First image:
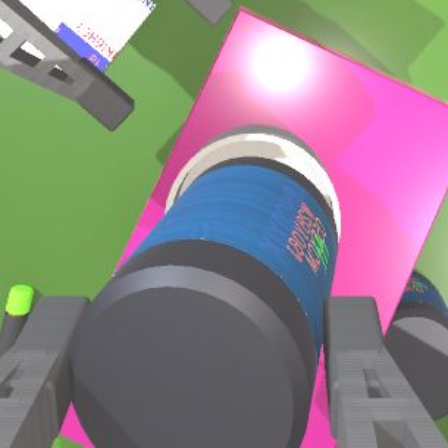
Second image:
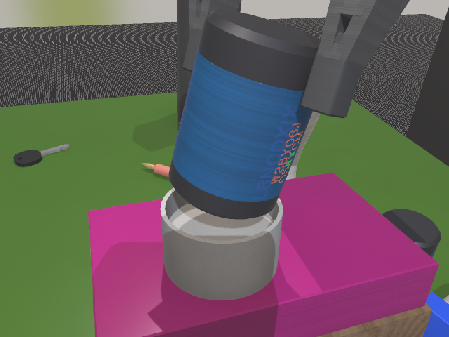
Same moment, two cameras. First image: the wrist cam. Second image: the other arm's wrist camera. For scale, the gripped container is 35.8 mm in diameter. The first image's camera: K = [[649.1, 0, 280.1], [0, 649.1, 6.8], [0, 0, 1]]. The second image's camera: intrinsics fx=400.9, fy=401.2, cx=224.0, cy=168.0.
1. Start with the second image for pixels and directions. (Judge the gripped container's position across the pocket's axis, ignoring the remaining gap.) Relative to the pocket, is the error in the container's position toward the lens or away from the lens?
Away from the lens

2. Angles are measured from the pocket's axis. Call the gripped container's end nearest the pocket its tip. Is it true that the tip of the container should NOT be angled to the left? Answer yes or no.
yes

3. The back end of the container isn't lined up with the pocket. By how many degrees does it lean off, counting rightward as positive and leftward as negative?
+14°
